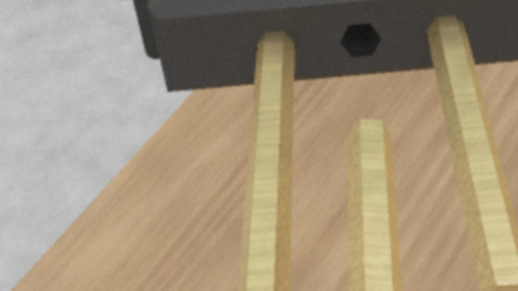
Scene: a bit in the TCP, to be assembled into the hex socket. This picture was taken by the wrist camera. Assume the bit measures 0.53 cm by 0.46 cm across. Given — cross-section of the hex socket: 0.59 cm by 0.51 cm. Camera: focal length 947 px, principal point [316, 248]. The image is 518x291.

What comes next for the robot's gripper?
Twist the bit 9.1 deg anticlockwise, as seen from its back end. Then guide it straight in.
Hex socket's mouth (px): [360, 40]
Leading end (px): [369, 134]
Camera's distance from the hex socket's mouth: 13.5 cm
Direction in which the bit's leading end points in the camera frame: [0.02, -0.65, 0.76]
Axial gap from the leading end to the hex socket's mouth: 23 mm
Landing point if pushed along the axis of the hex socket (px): [360, 40]
